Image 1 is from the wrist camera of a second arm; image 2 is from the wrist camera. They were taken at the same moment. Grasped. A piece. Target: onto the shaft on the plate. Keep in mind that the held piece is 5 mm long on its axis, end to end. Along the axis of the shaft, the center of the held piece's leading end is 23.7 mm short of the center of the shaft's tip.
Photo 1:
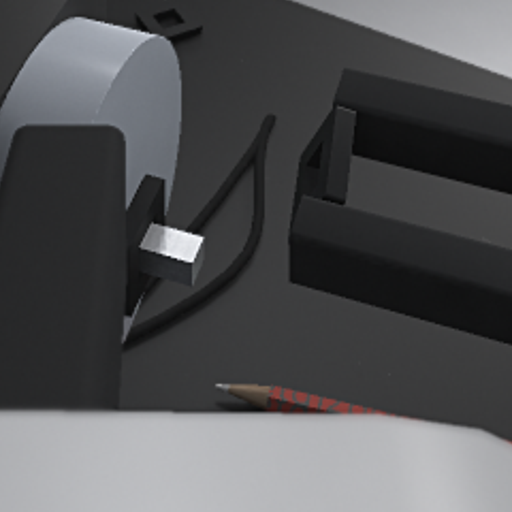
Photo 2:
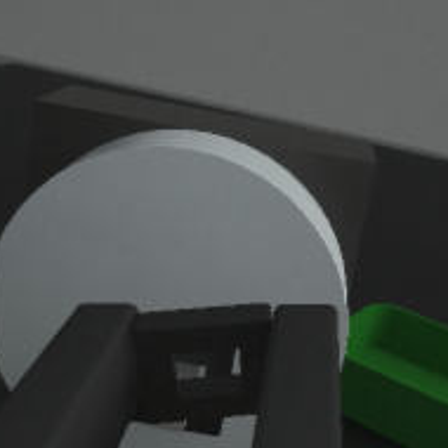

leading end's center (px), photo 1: x=311, y=174
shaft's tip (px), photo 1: x=197, y=262
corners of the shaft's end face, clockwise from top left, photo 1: x=203, y=237, x=203, y=261, x=192, y=286, x=192, y=262
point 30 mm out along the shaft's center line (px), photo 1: x=321, y=297
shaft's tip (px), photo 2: x=167, y=413
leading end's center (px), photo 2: x=207, y=354
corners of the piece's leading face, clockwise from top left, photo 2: x=133, y=311, x=270, y=300, x=273, y=392, x=147, y=404
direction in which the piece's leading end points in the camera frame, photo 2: [-0.12, -0.54, 0.83]
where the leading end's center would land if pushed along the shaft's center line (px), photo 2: x=224, y=302
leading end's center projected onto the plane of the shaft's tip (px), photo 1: x=211, y=148
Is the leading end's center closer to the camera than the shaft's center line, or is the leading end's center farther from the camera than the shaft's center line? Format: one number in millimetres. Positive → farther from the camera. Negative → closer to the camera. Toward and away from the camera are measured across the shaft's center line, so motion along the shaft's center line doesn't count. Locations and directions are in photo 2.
-30.2
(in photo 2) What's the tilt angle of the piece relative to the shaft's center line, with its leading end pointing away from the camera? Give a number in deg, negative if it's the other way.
-15.7
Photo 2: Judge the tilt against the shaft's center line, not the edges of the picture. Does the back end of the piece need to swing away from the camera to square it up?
No
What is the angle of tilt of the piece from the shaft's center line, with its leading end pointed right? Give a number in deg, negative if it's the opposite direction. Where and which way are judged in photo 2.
-14.8
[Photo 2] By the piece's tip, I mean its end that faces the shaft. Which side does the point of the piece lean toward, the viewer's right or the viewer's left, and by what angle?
The viewer's left, 14.8°
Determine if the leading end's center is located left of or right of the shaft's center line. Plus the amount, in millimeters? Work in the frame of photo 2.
right, 3.6 mm
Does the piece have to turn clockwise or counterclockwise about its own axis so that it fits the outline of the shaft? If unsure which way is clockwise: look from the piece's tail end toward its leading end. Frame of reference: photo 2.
clockwise
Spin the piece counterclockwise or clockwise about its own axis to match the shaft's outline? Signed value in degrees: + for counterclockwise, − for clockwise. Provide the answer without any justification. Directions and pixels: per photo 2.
-10.9
